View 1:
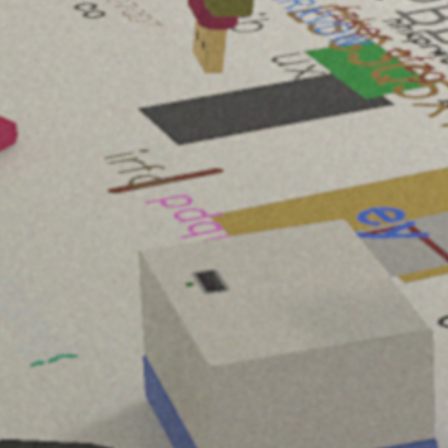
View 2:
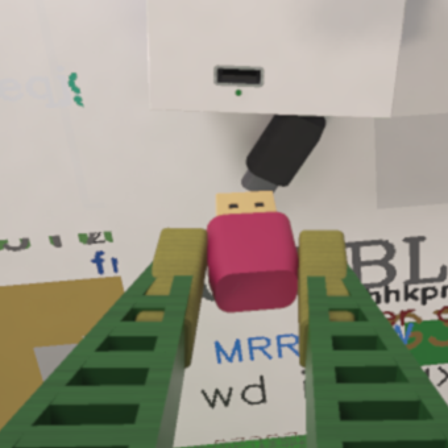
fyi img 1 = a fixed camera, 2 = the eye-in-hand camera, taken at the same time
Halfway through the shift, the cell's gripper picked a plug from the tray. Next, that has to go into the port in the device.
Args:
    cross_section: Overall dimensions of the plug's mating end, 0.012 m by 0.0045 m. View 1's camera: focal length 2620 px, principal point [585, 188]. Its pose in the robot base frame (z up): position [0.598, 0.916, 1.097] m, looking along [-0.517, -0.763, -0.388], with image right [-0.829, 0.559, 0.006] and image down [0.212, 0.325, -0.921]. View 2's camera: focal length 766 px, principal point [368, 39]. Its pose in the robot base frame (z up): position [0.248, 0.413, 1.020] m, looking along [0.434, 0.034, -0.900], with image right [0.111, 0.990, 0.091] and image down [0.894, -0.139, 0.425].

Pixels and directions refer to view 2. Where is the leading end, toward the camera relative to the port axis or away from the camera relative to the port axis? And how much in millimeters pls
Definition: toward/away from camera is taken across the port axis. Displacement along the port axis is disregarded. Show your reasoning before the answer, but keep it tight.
View 2: leading end at [244, 200], port at [238, 76]
View 1: leading end at [207, 62], port at [210, 281]
Let g be the gap along the axis, d the offset away from view 2's camera, and s the offset to the right in view 2
s ≈ 4.5 mm
In view 2 it looks 26.2 mm out along the axis: 0.47 g + 0.88 d - 0.02 s = 26.2
In view 1 it looks 51.2 mm out along the axis: 0.91 g - 0.07 d - 0.41 s = 51.2
Solving: g = 58.2 mm, d = -1.2 mm
Answer: Toward, 1.2 mm

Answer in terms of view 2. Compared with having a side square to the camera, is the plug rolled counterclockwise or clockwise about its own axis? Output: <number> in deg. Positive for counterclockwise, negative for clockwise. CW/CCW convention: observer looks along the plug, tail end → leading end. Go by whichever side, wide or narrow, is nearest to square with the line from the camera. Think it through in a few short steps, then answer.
Across its leading end, its midline runs from [215, 202] to [272, 199]
Square to the camera, that would run from [215, 205] to [272, 195]
So it's rolled about 8° clockwise
Answer: -8

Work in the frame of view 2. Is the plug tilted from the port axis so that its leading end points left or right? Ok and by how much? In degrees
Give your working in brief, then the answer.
Leading end at [244, 200]
30 mm back along its center line: [256, 288]
If it were straight, that would be at [234, 304]
The difference has a component of 19.7 px right
At about 5.66 px/mm, that's 19.7 / 5.66 = 3.5 mm
Its tail end leans asin(3.5 / 30) = 7° that way, so its leading end points left
Answer: Left, 7 deg

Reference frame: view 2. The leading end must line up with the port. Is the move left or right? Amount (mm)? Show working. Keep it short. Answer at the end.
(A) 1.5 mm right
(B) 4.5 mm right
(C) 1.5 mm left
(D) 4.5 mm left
Leading end at [244, 200], port at [238, 76]
Gap along the axis ≈ 58.3 mm
Pushed straight in, it lands at [255, 73]
Its miss has a component of 16.3 px right
Scale that way ≈ 3.59 px/mm
Offset = 16.3 / 3.59 = 4.5 mm
Answer: D

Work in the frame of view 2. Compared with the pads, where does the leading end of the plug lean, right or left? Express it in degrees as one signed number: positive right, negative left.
-7

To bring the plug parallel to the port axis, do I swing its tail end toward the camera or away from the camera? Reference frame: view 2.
Away

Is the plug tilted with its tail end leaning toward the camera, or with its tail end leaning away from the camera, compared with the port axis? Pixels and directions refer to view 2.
Toward

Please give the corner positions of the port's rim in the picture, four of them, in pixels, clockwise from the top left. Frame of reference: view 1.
[194, 273], [213, 270], [226, 290], [207, 293]

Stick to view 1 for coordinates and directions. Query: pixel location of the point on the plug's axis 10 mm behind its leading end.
[211, 23]

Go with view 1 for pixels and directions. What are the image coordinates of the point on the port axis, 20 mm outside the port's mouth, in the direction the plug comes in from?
[206, 206]

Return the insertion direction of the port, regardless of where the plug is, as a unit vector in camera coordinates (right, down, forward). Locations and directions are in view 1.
[-0.01, 0.92, 0.39]

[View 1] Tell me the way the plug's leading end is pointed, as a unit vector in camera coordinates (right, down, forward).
[-0.16, 0.88, 0.45]

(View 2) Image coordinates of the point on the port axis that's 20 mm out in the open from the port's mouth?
[234, 112]

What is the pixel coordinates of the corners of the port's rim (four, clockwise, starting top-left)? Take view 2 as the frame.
[217, 67], [261, 69], [260, 84], [216, 82]

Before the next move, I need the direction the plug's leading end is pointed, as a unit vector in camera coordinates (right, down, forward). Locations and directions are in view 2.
[-0.22, -0.32, 0.92]

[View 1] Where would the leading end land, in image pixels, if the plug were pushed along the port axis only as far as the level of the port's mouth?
[219, 288]
